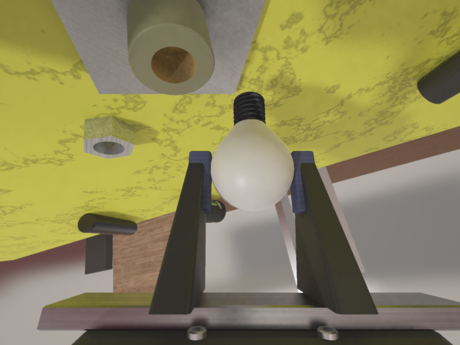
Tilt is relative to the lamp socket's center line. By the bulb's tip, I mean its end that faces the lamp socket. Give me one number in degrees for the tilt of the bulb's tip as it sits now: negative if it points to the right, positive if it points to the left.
-11.0°

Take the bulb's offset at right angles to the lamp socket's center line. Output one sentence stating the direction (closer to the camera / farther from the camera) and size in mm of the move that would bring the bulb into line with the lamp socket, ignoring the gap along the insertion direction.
Move it 23.8 mm closer to the camera.

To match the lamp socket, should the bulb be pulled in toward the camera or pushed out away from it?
Pulled in

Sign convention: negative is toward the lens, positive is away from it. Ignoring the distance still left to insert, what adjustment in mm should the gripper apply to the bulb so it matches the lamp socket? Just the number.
-23.8

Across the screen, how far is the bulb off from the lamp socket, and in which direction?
25.4 mm to the right

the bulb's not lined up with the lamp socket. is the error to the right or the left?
to the right

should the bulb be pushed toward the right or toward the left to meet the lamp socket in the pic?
toward the left
